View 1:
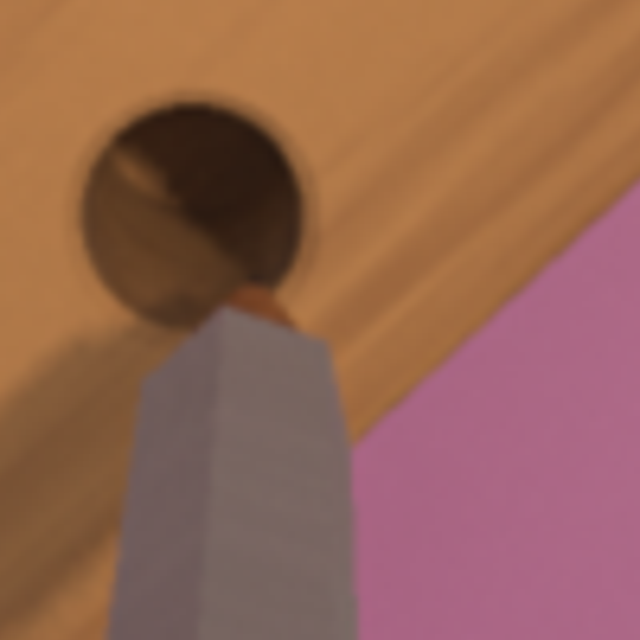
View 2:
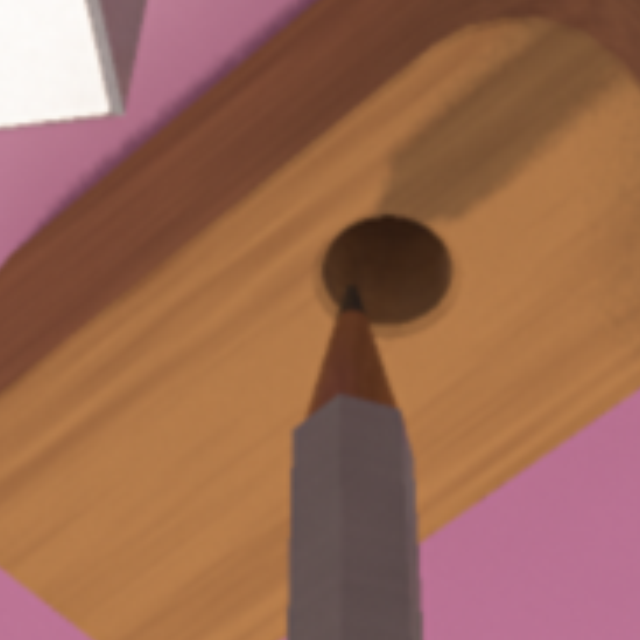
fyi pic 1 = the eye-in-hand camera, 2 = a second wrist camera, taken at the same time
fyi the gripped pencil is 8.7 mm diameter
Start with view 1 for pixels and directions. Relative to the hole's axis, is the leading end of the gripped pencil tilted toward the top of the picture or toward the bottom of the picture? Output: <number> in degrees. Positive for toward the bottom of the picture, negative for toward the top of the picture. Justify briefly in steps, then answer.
Leading end at (253, 286)
30 mm back along its center line: (242, 504)
If it were straight, that would be at (255, 499)
The difference has a component of 5.5 px toward the bottom of the picture
At about 27.84 px/mm, that's 5.5 / 27.84 = 0.2 mm
Its tail end leans asin(0.2 / 30) = 0° that way
Answer: 0
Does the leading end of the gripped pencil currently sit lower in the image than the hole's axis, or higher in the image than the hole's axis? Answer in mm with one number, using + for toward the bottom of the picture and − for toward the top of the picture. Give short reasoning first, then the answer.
Leading end at (253, 286), hole at (192, 220)
Gap along the axis ≈ 4.5 mm
Pushed straight in, it lands at (253, 260)
Its miss has a component of 39.9 px toward the bottom of the picture
Scale that way ≈ 22.45 px/mm
Offset = 39.9 / 22.45 = 1.8 mm
Answer: 1.8
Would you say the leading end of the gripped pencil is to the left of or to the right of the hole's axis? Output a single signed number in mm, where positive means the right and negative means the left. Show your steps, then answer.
Leading end at (253, 286), hole at (192, 220)
Gap along the axis ≈ 4.5 mm
Pushed straight in, it lands at (253, 260)
Its miss has a component of 61.0 px to the right
Scale that way ≈ 22.04 px/mm
Offset = 61.0 / 22.04 = 2.8 mm
Answer: 2.8
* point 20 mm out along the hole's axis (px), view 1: (185, 341)
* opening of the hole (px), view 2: (387, 276)
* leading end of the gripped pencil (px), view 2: (351, 289)
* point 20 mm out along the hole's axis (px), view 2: (389, 434)
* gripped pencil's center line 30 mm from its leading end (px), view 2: (355, 548)
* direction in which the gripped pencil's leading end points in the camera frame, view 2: [-0.03, -0.50, 0.86]
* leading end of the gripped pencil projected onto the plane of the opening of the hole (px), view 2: (351, 257)
